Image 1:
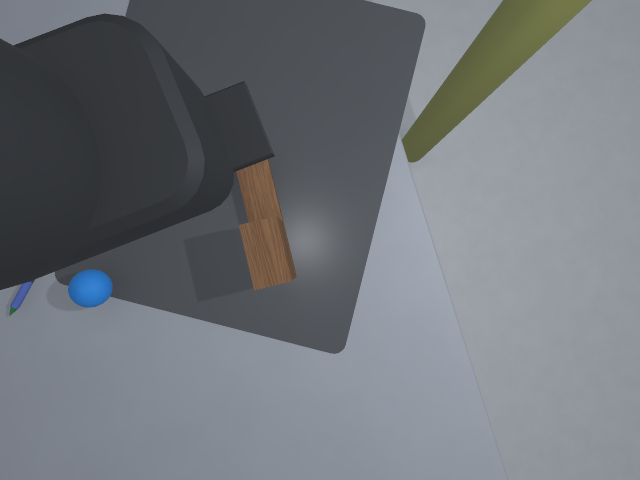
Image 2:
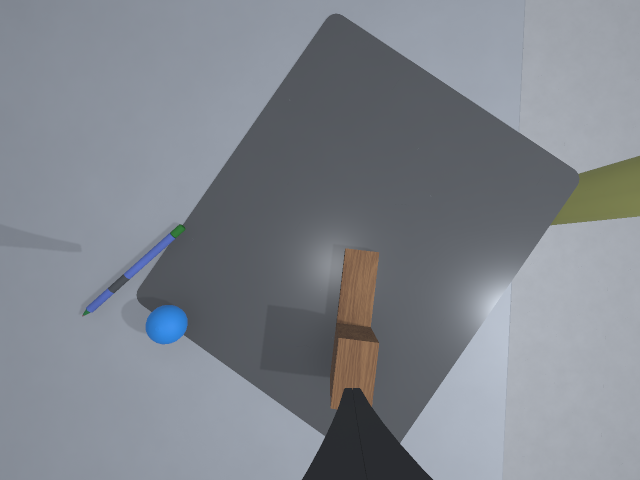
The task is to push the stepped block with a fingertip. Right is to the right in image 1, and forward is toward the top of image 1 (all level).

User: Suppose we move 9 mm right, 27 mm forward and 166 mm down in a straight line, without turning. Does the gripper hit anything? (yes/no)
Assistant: no
